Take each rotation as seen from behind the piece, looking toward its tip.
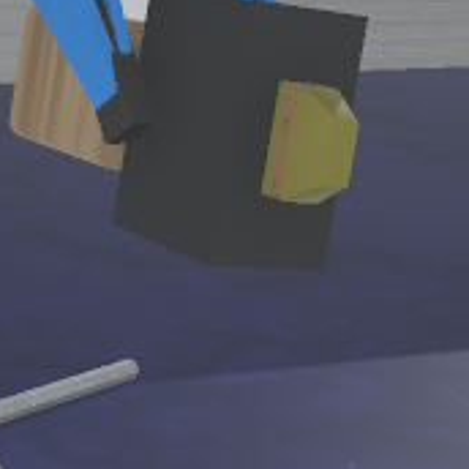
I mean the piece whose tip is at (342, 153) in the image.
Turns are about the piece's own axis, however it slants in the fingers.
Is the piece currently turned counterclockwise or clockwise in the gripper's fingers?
Counterclockwise
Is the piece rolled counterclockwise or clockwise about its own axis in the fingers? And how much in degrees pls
Counterclockwise, 7 deg
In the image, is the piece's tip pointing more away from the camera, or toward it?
Toward
